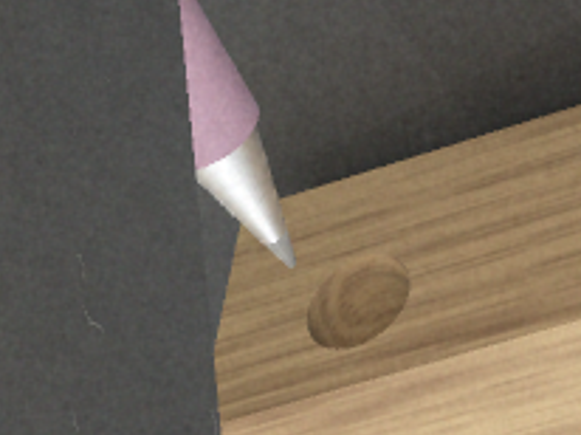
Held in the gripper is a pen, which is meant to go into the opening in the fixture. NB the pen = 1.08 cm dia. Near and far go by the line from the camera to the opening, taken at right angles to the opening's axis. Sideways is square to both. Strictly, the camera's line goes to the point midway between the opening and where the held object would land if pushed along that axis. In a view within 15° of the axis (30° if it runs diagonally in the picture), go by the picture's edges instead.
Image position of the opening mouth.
(358, 300)
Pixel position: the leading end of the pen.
(292, 263)
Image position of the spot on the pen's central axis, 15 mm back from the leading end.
(234, 168)
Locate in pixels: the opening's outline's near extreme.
(379, 334)
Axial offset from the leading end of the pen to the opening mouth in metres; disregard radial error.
0.0091 m
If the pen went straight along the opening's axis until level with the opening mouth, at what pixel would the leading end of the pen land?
(325, 318)
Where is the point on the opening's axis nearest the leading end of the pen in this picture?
(325, 244)
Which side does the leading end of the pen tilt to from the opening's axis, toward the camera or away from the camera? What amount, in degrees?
0°
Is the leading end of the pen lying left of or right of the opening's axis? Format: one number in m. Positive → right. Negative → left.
-0.0042
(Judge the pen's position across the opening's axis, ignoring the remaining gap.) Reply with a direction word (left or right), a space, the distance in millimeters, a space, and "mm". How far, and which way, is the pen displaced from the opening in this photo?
left 4.2 mm
